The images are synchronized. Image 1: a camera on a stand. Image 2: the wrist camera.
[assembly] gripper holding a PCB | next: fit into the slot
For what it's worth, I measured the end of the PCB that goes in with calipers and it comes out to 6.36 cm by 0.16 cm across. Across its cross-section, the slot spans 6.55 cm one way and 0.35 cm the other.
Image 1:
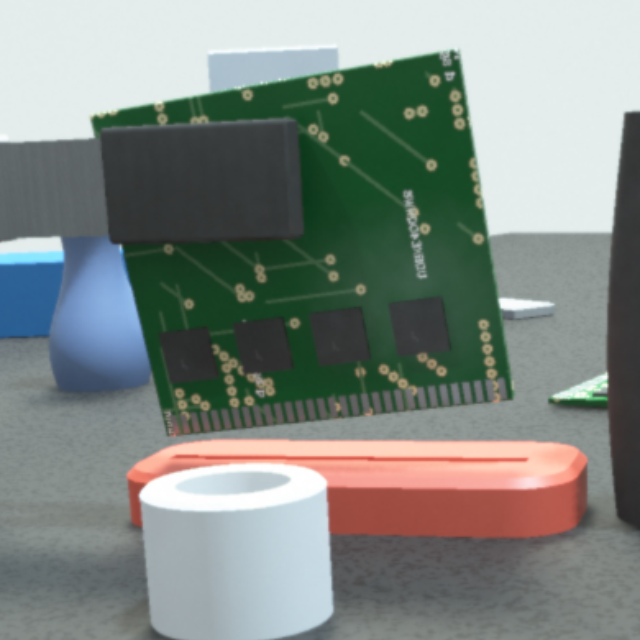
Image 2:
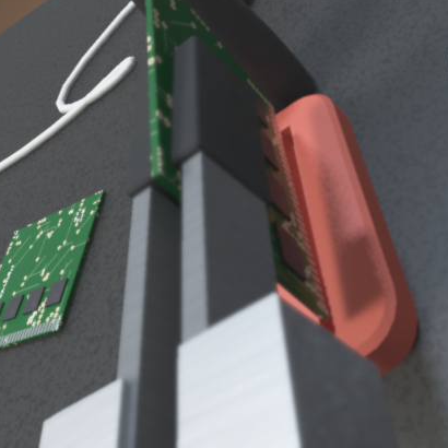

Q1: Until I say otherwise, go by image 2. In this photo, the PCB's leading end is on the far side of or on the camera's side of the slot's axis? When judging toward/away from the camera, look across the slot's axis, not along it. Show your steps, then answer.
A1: Image 2: leading end at [293, 194], slot at [303, 214]
Image 1: leading end at [335, 418], slot at [344, 458]
Let g be the gap along the axis, d the offset away from image 2's camera, and s the offset downward in image 2
s ≈ -2.1 mm
In image 2 it looks 4.7 mm out along the axis: 0.75 g + 0.66 d + 0.01 s = 4.7
In image 1 it looks -1.2 mm across the axis (right is positive): 0.98 d - 0.19 s = -1.2
Solving: g = 7.7 mm, d = -1.6 mm
=> Camera's side
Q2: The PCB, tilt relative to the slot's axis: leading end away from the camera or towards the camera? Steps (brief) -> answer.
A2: Leading end at [293, 194]
50 mm back along its center line: [172, 67]
If it were straight, that would be at [146, 69]
The difference has a component of 15.2 px towards the camera
At about 1.94 px/mm, that's 15.2 / 1.94 = 7.8 mm
Its back end leans asin(7.8 / 50) = 9° that way, so its leading end points away from the camera
=> Away
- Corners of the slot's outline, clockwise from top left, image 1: [168, 458], [176, 454], [529, 458], [525, 462]
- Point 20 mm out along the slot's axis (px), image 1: [338, 345]
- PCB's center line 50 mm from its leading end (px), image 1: [276, 126]
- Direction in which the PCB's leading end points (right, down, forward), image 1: [0.18, 0.92, 0.35]
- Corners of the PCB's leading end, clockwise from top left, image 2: [268, 108], [272, 105], [328, 313], [321, 316]
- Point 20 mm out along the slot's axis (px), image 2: [252, 171]
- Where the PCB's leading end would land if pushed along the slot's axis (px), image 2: [312, 210]
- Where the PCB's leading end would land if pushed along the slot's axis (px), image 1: [337, 461]
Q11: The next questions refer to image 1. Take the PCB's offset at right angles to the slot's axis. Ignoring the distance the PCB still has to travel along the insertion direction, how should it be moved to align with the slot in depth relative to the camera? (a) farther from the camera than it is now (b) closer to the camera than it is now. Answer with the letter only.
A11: a
